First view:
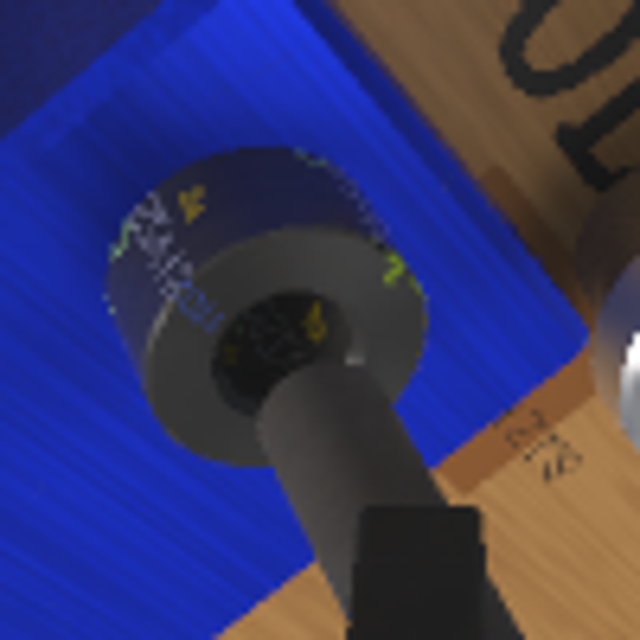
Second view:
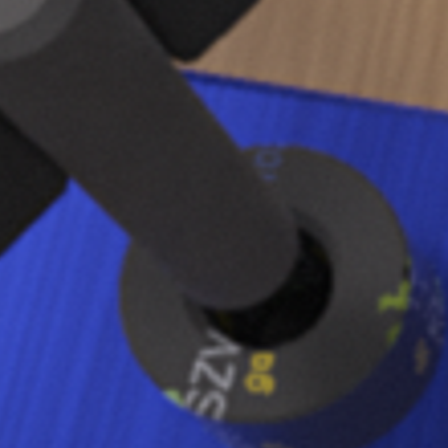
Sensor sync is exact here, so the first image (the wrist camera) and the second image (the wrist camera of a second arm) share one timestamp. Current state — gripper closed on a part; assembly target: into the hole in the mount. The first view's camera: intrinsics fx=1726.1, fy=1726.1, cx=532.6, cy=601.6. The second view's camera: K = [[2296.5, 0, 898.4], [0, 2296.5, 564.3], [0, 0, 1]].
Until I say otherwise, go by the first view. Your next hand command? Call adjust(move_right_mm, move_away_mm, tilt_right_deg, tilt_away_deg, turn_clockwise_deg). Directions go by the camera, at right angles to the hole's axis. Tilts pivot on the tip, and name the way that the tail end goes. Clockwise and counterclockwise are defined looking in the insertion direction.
adjust(0.0, 0.0, 0, 0, 0)
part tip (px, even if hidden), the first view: (316, 404)
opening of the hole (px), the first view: (291, 356)
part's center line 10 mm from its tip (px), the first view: (357, 482)
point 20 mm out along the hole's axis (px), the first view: (371, 509)
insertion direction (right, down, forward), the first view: [-0.40, -0.68, 0.62]
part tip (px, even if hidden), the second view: (237, 251)
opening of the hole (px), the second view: (262, 280)
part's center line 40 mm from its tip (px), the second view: (38, 26)
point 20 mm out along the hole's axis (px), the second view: (181, 188)
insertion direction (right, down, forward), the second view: [0.04, 0.23, 0.97]
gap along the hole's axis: 6.7 mm
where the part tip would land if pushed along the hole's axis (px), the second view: (262, 280)
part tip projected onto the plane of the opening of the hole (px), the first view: (291, 356)
